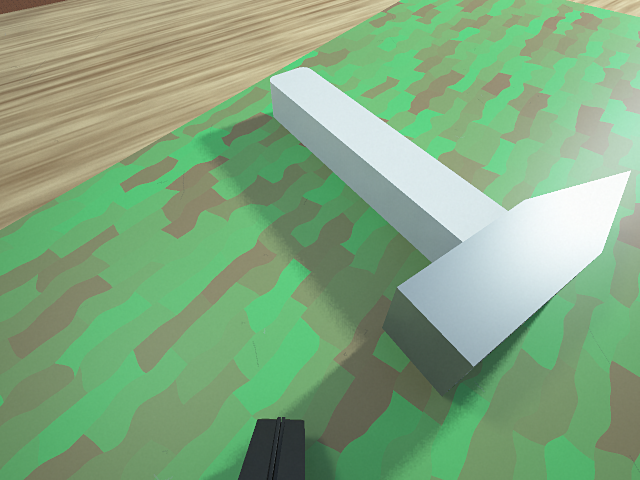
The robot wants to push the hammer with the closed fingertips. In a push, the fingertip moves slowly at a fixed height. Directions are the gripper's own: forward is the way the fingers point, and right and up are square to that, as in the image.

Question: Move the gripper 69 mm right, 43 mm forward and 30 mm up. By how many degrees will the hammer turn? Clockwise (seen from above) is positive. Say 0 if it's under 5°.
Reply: 0
